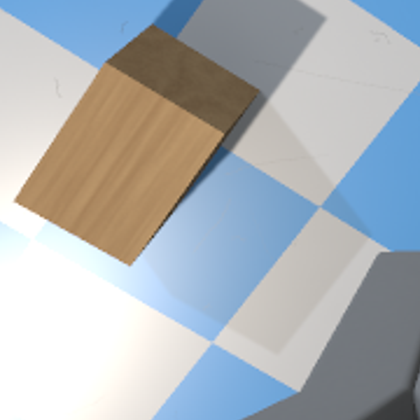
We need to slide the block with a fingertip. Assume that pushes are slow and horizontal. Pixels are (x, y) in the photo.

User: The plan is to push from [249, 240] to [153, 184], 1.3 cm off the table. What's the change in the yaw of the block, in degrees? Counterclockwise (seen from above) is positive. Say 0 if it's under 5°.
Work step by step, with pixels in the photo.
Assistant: In the photo, it goes mostly left.
The center of mass is at [141, 143]. Projected to the push's height, it's at [134, 150].
The push's line passes below the center of mass.
Pushing left, below the center of mass, turns it clockwise.
Answer: -29
